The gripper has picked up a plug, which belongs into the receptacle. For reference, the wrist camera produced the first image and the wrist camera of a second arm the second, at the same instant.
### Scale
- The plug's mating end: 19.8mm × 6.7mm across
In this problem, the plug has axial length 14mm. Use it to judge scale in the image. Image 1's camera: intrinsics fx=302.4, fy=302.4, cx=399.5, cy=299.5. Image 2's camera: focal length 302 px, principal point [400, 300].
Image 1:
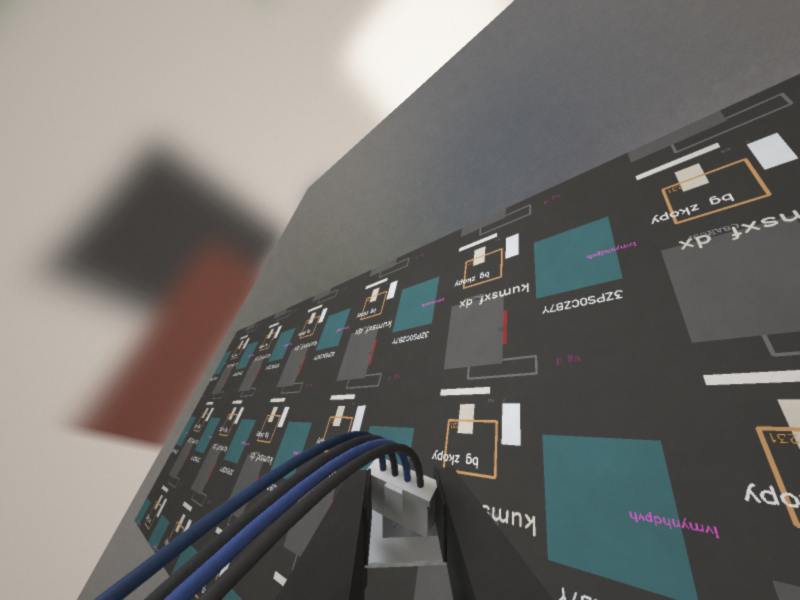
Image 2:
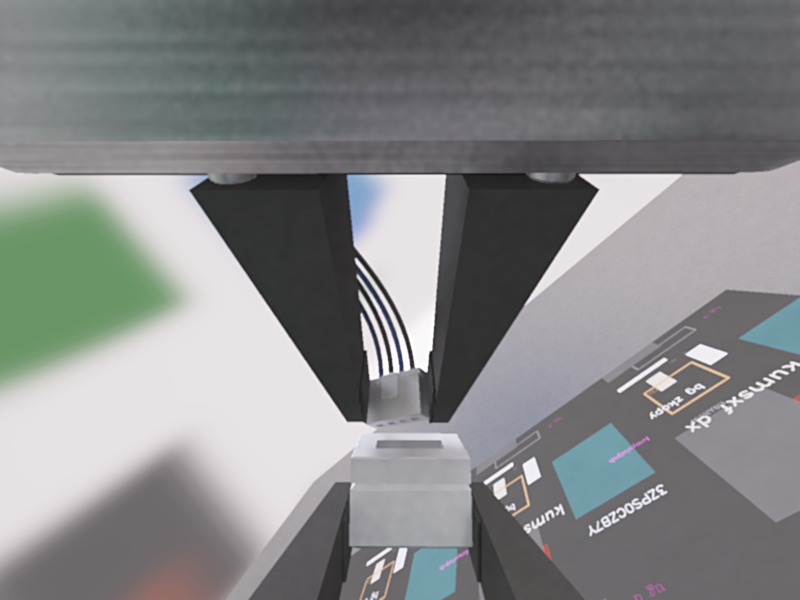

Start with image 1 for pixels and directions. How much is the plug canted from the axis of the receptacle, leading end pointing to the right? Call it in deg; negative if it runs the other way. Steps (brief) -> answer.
Leading end at [402, 514]
10 mm back along its center line: [401, 488]
If it were straight, that would be at [403, 508]
The difference has a component of 1.4 px to the left
At about 3.41 px/mm, that's 1.4 / 3.41 = 0.4 mm
Its rear end leans asin(0.4 / 10) = 2° that way, so its leading end points to the right
Answer: 2
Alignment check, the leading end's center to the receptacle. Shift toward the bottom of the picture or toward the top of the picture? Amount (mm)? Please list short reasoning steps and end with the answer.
Leading end at [402, 514], receptacle at [413, 522]
Gap along the axis ≈ 5.9 mm
Pushed straight in, it lands at [402, 517]
Its miss has a component of 5.7 px toward the top of the picture
Scale that way ≈ 3.81 px/mm
Offset = 5.7 / 3.81 = 1.5 mm
Answer: 1.5 mm down
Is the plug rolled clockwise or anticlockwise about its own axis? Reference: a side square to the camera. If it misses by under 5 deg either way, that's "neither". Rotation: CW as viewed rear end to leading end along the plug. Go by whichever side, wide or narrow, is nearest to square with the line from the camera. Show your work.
Across its leading end, its midline runs from [375, 500] to [432, 529]
Square to the camera, that would run from [370, 515] to [434, 512]
So it's rolled about 31° clockwise
Answer: Clockwise
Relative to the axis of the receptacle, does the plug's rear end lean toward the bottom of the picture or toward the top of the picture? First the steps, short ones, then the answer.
Leading end at [402, 514]
10 mm back along its center line: [401, 488]
If it were straight, that would be at [403, 508]
The difference has a component of 20.7 px toward the top of the picture
At about 4.01 px/mm, that's 20.7 / 4.01 = 5.2 mm
Its rear end leans asin(5.2 / 10) = 31° that way, so its leading end points toward the bottom of the picture
Answer: Up
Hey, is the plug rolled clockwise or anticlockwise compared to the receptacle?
Clockwise
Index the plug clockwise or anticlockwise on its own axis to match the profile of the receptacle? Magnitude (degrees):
31 deg anticlockwise
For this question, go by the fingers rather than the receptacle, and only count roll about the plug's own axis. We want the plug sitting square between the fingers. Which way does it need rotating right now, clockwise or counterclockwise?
It needs rotating counterclockwise, by 31°.
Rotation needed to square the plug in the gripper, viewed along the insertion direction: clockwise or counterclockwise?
Counterclockwise
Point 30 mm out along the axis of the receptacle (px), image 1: [419, 504]
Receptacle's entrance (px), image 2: [409, 444]
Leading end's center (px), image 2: [397, 422]
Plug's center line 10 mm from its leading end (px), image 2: [396, 390]
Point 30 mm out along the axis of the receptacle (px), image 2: [409, 343]
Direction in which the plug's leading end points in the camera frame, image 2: [0.02, 0.80, -0.60]
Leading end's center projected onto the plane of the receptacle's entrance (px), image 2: [397, 442]
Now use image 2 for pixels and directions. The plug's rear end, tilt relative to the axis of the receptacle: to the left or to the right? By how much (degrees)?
2 deg left
